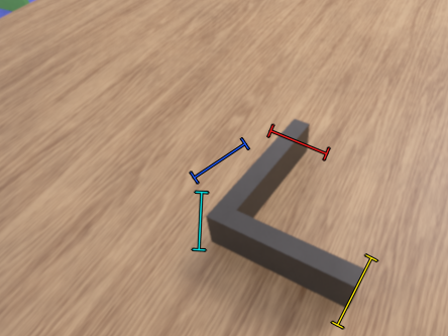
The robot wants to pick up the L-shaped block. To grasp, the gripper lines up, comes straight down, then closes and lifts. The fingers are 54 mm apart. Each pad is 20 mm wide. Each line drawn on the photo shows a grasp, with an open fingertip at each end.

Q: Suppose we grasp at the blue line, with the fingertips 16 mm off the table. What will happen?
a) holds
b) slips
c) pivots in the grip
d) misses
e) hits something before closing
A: d
